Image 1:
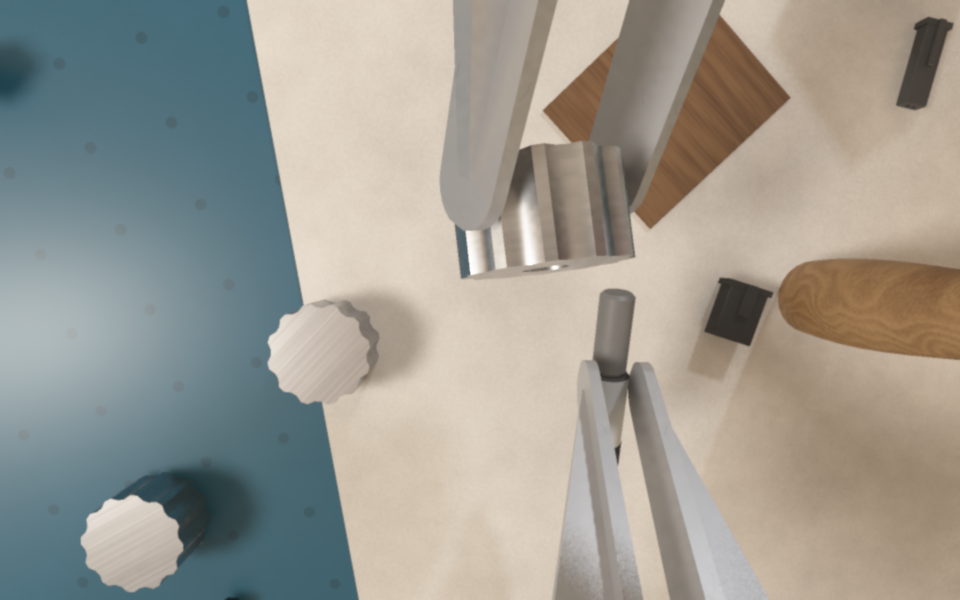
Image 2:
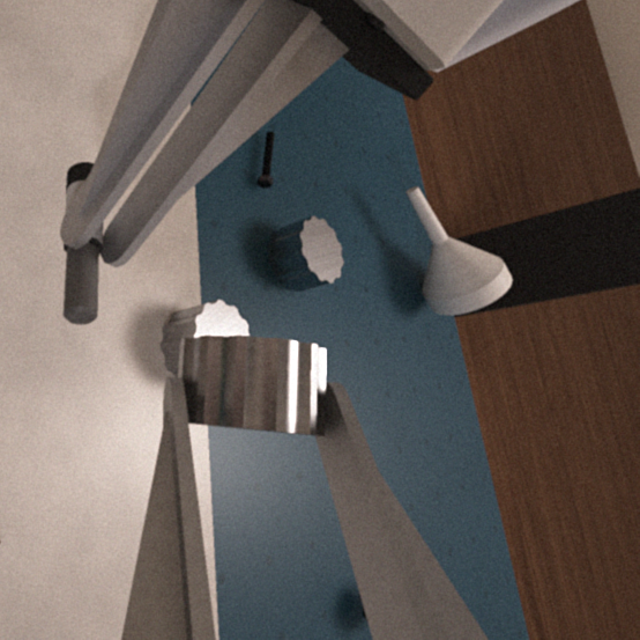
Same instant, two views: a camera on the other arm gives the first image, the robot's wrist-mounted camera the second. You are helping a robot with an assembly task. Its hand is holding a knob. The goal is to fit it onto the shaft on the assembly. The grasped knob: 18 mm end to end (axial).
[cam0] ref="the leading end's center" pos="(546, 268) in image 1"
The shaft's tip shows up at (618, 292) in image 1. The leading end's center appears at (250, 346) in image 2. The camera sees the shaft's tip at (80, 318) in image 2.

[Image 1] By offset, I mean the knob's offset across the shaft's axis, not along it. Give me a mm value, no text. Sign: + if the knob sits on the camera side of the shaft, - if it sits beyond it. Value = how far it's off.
37
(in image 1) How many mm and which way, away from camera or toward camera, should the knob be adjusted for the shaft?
37 mm away from the camera.
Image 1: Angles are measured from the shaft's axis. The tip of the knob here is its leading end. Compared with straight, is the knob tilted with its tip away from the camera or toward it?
It's tilted with its tip toward the camera.
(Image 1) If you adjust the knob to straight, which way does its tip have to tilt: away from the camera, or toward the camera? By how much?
Away from the camera, 16.5 degrees
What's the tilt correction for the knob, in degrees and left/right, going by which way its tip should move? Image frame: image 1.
12.6° left
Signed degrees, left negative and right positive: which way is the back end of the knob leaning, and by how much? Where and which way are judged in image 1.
-12.6°
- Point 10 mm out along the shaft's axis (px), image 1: (622, 251)
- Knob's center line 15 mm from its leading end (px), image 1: (536, 185)
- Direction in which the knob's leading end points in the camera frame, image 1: [0.12, 0.99, -0.02]
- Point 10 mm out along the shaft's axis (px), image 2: (78, 354)
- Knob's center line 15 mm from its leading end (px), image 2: (247, 416)
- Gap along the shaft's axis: 13 mm
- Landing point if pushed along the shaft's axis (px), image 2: (244, 294)
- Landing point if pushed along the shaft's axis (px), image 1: (541, 337)
